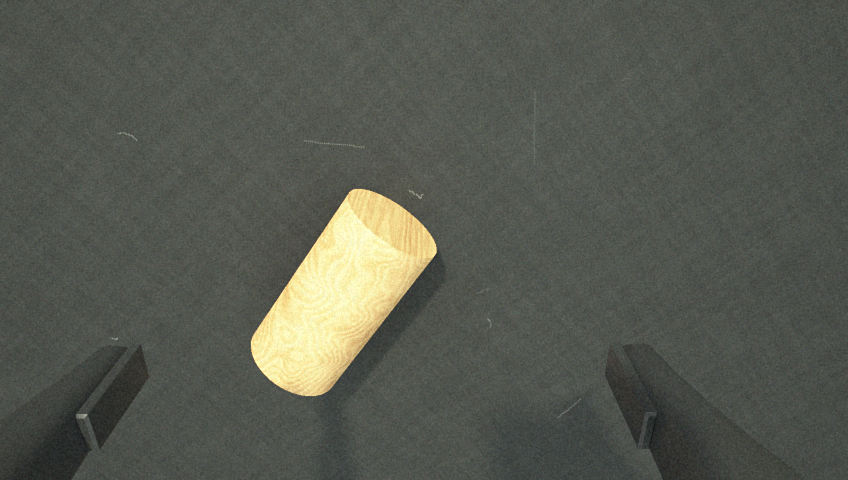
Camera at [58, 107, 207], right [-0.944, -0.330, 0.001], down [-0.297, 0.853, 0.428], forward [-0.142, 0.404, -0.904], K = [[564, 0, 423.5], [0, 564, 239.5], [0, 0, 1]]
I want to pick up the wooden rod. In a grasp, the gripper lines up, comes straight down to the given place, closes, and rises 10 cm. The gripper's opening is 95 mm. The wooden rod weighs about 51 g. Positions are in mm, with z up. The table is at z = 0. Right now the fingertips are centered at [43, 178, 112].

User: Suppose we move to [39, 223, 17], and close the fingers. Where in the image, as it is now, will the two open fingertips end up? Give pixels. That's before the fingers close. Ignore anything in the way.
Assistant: [250, 300] and [493, 299]

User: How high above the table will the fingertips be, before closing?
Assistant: 17 mm

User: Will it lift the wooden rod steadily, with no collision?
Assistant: Yes
